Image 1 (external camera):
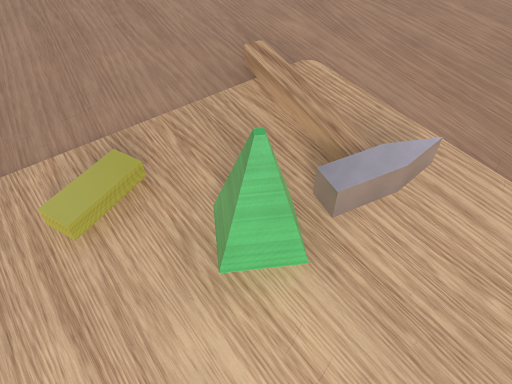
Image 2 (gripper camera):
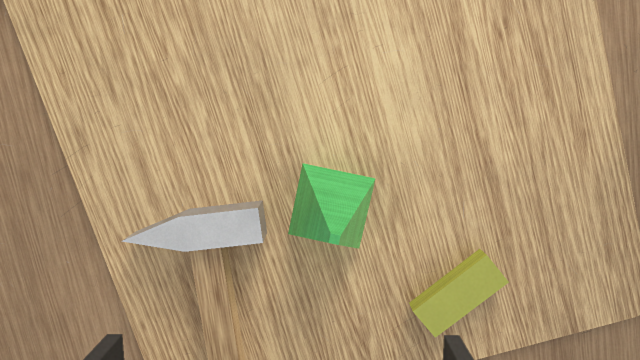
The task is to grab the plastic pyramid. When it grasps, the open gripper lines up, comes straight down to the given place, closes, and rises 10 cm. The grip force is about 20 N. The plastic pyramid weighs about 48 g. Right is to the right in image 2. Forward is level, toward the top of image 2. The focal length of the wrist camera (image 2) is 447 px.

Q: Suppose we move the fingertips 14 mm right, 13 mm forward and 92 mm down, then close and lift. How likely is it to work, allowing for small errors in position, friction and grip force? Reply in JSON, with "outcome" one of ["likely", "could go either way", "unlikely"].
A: {"outcome": "unlikely"}

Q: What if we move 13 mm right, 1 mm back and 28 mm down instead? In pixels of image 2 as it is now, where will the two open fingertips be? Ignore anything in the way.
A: (201, 306) and (458, 307)

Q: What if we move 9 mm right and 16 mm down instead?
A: (178, 322) and (458, 323)
